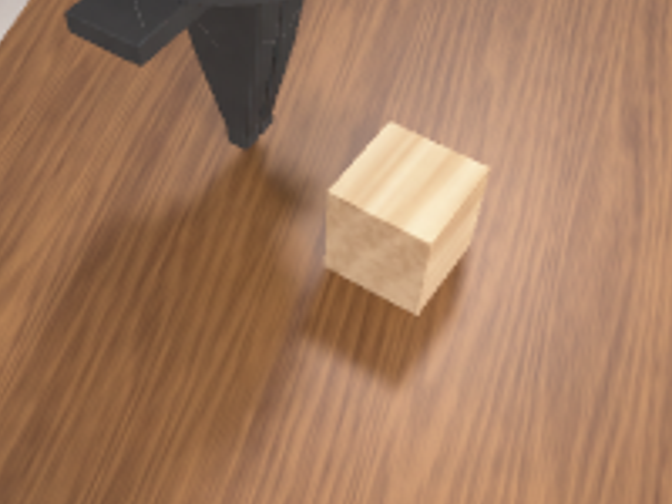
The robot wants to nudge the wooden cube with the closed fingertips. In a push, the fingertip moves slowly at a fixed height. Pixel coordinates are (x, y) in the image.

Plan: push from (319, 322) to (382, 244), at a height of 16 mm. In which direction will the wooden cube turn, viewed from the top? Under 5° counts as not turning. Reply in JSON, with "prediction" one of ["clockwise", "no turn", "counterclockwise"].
{"prediction": "no turn"}
